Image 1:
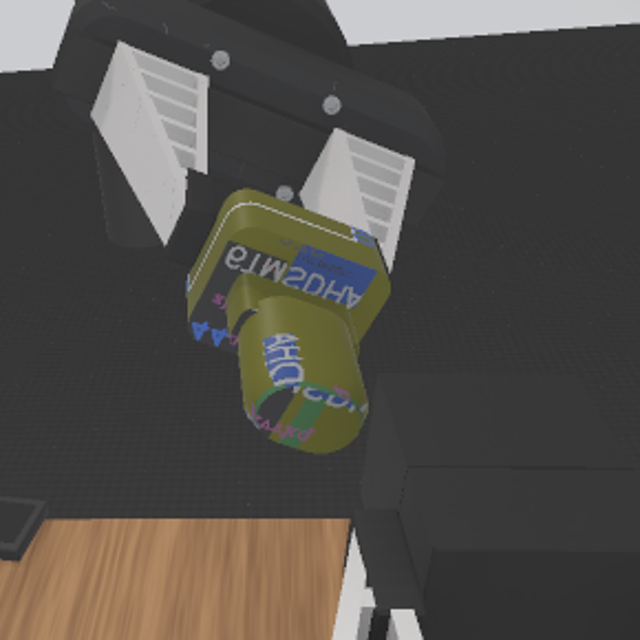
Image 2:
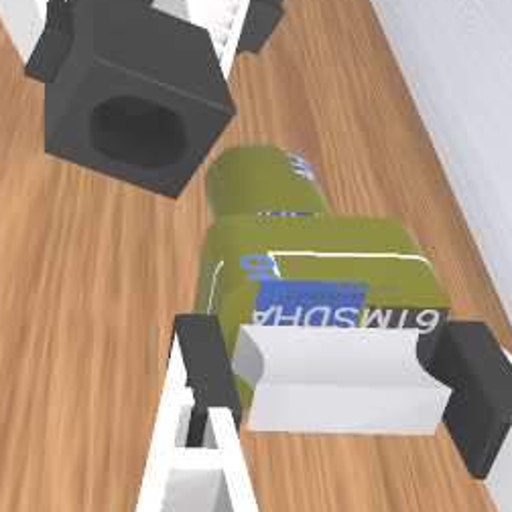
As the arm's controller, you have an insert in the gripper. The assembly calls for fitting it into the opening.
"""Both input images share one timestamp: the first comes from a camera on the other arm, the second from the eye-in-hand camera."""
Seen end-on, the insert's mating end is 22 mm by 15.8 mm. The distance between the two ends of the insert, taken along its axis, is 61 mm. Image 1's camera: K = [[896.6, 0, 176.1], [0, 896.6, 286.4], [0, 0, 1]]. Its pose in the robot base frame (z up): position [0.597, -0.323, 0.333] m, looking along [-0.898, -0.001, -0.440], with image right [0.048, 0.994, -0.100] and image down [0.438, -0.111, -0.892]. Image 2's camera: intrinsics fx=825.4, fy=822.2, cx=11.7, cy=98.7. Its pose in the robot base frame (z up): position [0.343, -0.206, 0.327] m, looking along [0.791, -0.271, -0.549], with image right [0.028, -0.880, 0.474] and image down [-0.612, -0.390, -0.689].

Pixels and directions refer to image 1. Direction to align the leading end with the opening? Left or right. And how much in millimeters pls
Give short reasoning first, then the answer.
Leading end at (309, 420), opening at (462, 433)
Gap along the axis ≈ 0.7 mm
Pushed straight in, it lands at (309, 423)
Its miss has a component of 143.3 px left
Scale that way ≈ 6.07 px/mm
Offset = 143.3 / 6.07 = 23.6 mm
=> right, 23.6 mm
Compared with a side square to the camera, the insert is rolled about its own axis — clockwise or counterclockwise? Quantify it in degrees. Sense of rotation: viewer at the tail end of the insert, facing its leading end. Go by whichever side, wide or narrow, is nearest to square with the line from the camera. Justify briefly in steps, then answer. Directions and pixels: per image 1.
Across its leading end, its midline runs from (261, 405) to (355, 435)
Square to the camera, that would run from (256, 429) to (362, 411)
So it's rolled about 35° counterclockwise
=> counterclockwise, 35°
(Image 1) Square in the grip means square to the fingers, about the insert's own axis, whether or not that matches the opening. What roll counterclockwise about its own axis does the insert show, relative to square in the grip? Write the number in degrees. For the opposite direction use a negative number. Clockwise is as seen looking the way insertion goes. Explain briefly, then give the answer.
Across its leading end, its midline runs from (261, 405) to (355, 435)
Square in the fingers, that would run from (261, 405) to (355, 435)
So it's rolled about 0°
=> 0
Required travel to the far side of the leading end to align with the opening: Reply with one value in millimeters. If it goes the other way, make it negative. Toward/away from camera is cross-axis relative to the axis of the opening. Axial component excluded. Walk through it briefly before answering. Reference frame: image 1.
Image 1: leading end at (309, 420), opening at (462, 433)
Image 2: leading end at (252, 170), opening at (138, 133)
Let g be the gap along the axis, d the offset away from image 1's camera, and s the offset to the right in image 1
s ≈ -23.6 mm
In image 1 it looks 10.1 mm out along the axis: 0.68 g - 0.73 d - 0.08 s = 10.1
In image 2 it looks 11.0 mm out along the axis: 0.57 g + 0.48 d - 0.67 s = 11.0
Solving: g = 0.6 mm, d = -10.7 mm
=> 10.7
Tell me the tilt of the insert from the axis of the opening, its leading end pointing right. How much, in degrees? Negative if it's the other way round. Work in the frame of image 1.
0
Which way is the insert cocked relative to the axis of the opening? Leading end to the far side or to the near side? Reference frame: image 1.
far side
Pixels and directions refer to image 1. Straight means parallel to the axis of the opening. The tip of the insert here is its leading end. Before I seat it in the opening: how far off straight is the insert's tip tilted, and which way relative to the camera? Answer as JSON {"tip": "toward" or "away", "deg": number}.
{"tip": "away", "deg": 2}
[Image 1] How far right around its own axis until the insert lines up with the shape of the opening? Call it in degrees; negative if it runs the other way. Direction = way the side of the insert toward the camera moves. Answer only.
-22
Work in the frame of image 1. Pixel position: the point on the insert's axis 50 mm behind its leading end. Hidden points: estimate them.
(279, 265)
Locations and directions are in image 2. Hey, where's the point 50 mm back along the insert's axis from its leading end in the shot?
(324, 352)
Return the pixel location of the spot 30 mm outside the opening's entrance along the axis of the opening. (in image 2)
(153, 229)
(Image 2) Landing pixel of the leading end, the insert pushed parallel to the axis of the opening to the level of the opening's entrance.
(252, 168)
